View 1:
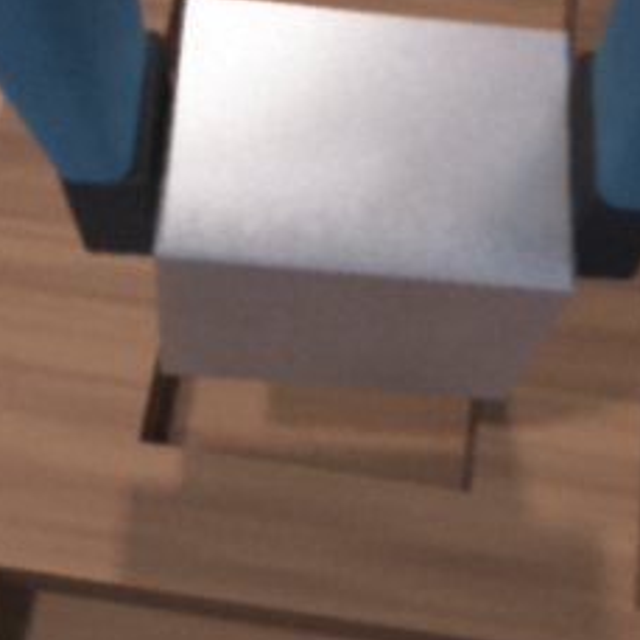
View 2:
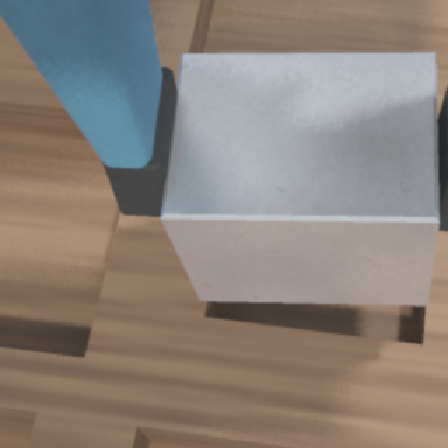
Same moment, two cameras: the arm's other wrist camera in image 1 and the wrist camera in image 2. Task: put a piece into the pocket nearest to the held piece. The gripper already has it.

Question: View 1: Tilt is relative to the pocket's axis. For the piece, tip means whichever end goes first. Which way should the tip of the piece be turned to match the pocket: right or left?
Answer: Right

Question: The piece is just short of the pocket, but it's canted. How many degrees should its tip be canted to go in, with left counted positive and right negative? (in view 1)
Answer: -3°

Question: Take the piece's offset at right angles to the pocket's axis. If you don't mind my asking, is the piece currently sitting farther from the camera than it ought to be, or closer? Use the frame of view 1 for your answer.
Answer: farther

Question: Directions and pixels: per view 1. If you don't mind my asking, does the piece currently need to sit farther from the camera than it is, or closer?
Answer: closer

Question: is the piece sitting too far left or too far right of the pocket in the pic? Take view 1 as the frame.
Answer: too far right

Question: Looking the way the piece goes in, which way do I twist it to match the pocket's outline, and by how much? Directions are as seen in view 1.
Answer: Clockwise, 5°

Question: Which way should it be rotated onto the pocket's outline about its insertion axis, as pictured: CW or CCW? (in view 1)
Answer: CW
